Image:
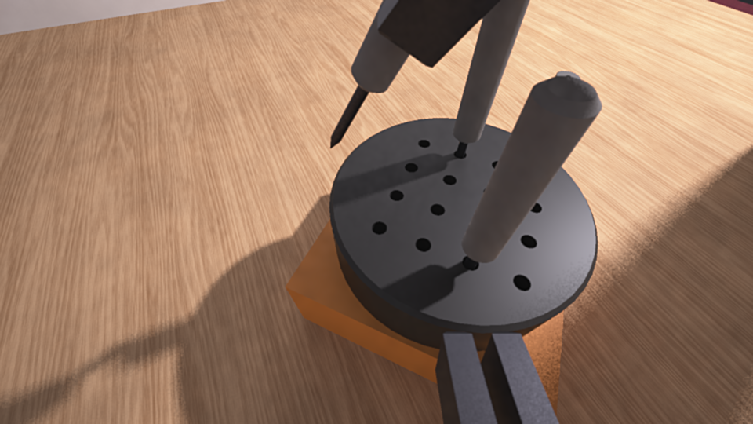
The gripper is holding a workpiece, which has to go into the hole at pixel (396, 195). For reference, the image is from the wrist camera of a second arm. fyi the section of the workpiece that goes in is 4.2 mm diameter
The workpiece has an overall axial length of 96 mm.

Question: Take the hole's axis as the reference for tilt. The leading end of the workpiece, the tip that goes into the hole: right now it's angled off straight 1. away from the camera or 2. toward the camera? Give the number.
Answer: 1
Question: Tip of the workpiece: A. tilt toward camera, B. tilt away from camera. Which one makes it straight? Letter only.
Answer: A
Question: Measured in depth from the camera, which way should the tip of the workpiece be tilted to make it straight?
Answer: Toward the camera
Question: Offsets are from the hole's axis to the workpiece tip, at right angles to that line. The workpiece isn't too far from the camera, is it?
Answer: Yes, it is.
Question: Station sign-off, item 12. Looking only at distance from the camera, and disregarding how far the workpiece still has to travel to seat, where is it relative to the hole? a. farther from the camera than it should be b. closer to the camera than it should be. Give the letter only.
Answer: a
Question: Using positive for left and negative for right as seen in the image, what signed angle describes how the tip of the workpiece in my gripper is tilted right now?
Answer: 25°
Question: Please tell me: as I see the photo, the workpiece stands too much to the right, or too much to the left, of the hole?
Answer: Too much to the left
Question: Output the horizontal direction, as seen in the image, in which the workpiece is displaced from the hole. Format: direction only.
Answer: left
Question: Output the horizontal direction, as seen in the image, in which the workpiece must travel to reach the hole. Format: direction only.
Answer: right
